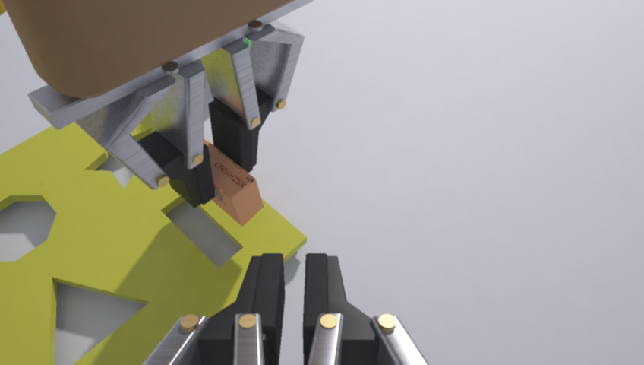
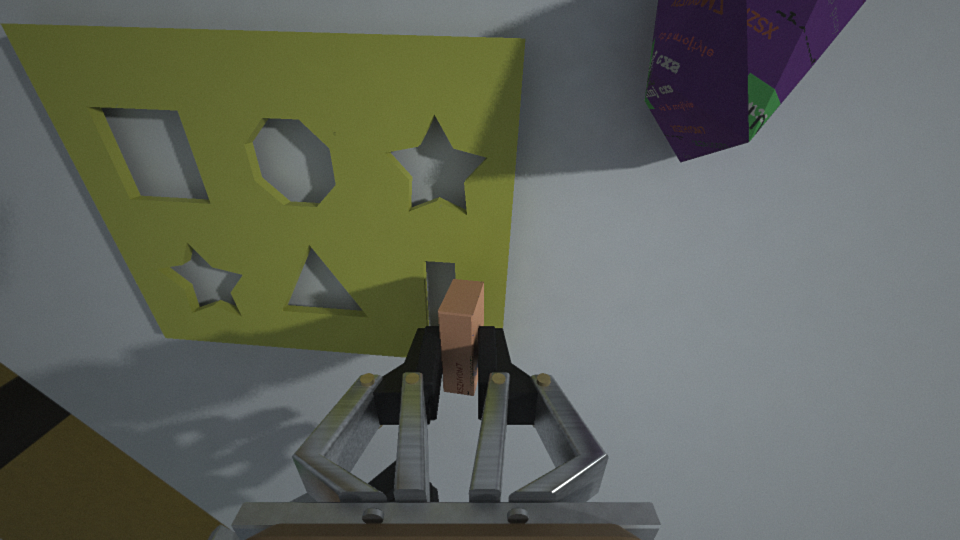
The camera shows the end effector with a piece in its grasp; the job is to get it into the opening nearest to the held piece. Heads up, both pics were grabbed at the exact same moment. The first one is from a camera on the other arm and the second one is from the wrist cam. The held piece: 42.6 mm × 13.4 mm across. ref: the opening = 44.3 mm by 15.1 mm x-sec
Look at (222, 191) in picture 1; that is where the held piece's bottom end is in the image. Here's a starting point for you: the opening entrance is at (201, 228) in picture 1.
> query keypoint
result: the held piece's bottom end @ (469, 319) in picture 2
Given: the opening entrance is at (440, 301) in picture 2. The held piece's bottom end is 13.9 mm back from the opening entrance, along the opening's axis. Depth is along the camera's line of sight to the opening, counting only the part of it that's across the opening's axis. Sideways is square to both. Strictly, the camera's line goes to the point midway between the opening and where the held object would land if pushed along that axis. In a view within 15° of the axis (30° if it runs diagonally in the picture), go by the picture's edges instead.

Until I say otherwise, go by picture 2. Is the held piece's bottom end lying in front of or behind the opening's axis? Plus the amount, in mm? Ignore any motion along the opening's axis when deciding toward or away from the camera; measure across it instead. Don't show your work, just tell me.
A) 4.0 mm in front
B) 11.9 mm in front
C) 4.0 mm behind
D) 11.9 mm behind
A
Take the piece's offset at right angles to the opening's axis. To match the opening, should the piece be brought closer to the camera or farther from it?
Farther
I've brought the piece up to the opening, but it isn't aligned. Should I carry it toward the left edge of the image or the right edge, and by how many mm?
The left edge, 15.6 mm
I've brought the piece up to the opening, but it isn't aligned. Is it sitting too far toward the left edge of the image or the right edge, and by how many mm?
The right edge, 15.6 mm
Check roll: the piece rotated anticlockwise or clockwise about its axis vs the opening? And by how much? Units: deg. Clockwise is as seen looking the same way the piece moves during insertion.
2° anticlockwise
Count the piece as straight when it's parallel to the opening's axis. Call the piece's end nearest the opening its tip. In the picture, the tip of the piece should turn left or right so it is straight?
left
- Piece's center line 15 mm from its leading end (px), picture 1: (215, 173)
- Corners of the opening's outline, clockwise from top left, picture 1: (160, 210), (185, 192), (243, 247), (218, 268)
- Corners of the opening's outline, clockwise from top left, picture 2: (422, 260), (455, 263), (455, 337), (427, 335)
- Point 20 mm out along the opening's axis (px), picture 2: (432, 326)
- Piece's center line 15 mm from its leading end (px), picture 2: (462, 340)
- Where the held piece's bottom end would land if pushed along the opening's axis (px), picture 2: (472, 302)
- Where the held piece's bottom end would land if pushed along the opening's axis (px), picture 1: (226, 206)
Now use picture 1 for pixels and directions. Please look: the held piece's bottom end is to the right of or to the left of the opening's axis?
Right
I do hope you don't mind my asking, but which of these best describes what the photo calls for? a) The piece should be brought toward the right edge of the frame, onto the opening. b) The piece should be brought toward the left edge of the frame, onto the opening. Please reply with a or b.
b
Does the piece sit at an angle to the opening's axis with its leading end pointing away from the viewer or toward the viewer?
Away
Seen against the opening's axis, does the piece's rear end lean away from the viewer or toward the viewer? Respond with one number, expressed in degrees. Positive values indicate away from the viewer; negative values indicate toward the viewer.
-2
